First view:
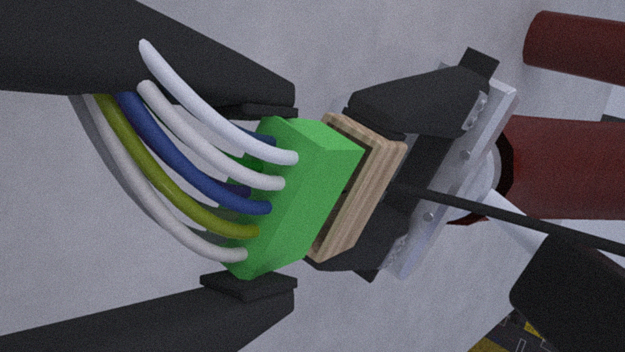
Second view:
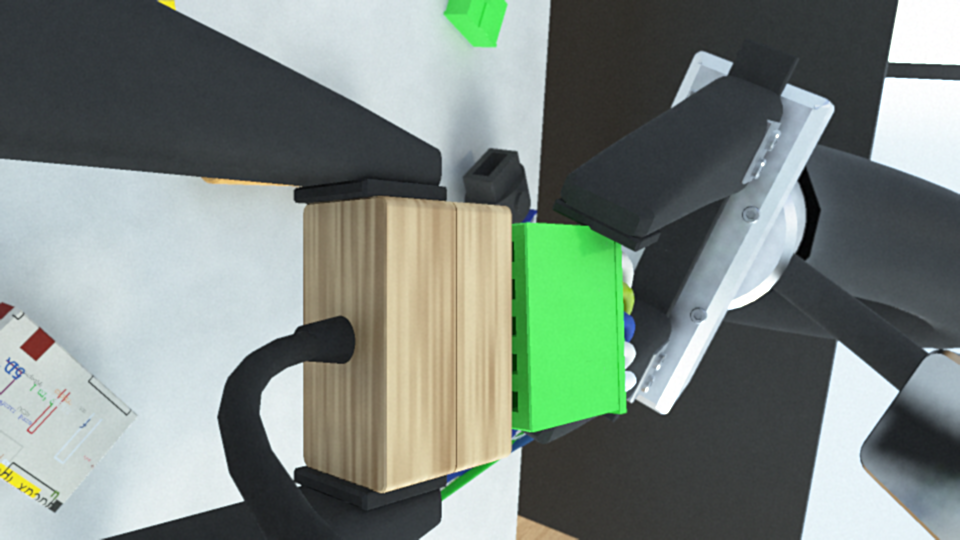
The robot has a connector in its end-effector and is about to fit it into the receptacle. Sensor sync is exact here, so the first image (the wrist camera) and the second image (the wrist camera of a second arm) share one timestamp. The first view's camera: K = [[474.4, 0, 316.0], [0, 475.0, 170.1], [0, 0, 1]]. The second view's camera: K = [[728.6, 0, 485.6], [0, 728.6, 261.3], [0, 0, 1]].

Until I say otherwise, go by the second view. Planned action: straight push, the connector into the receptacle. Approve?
Yes. It's lined up and straight, so slide it straight in.
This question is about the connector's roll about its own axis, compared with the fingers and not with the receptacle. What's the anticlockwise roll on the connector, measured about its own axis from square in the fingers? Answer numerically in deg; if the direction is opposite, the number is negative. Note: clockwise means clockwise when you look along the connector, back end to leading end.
-30.7
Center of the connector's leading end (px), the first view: (312, 190)
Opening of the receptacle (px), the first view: (322, 188)
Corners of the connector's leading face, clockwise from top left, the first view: (320, 120), (365, 150), (304, 257), (264, 226)
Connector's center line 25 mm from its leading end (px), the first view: (259, 198)
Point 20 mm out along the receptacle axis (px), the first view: (285, 194)
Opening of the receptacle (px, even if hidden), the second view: (468, 328)
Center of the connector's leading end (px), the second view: (494, 325)
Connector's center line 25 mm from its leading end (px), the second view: (585, 317)
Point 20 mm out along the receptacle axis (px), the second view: (548, 320)
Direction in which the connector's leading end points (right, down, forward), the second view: [-0.69, 0.00, -0.72]
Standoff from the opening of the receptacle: 0.0061 m
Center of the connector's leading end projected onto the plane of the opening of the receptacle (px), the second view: (468, 328)
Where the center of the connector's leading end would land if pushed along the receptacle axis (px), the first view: (322, 188)
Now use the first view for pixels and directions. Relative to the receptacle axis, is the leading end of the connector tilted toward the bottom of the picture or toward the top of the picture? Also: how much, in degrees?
0.0°
